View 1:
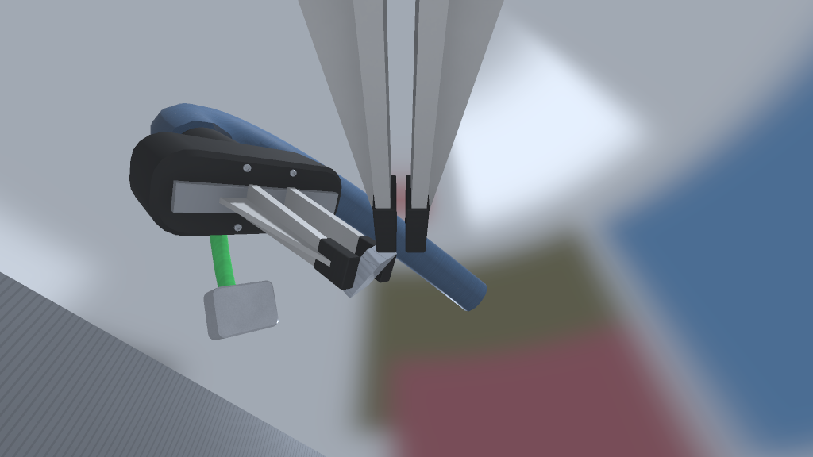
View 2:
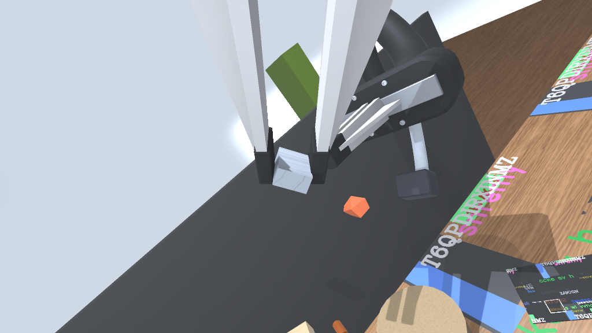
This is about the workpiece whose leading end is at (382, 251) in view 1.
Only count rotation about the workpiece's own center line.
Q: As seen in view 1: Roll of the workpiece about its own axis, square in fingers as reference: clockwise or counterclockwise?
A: Counterclockwise
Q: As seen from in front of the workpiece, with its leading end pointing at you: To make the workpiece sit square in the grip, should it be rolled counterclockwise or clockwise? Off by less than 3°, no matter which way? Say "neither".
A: Clockwise
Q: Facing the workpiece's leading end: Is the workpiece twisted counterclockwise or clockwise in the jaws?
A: Counterclockwise
